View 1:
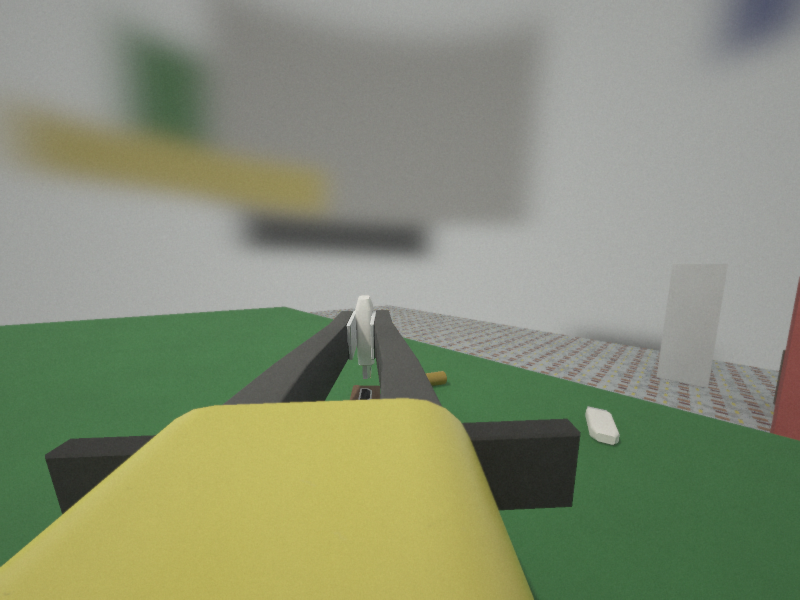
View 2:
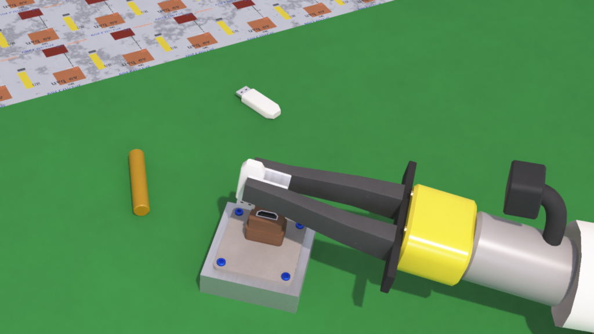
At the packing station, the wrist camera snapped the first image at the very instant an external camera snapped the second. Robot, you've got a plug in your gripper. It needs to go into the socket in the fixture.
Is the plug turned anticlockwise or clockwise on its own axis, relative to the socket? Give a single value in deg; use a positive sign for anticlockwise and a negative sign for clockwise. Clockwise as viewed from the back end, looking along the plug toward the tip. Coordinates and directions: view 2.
-1
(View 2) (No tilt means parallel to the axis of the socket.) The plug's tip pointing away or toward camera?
away
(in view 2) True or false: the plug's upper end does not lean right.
false
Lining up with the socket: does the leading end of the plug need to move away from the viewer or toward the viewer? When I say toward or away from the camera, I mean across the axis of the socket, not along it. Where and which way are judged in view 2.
toward
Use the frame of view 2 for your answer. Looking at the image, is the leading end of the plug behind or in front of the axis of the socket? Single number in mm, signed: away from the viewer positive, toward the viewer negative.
+2.9
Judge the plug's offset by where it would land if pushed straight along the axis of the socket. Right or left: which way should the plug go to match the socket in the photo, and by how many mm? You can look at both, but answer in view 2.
Right, 16.8 mm
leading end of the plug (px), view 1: [367, 373]
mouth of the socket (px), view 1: [365, 394]
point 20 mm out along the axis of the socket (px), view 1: [366, 359]
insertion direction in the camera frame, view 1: [-0.04, 0.99, 0.11]
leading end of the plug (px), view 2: [245, 204]
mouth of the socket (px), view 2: [267, 214]
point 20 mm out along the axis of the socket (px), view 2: [269, 196]
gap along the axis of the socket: 5.7 mm
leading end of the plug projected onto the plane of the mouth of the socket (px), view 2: [245, 209]
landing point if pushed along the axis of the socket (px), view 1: [367, 382]
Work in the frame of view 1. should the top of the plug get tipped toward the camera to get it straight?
no
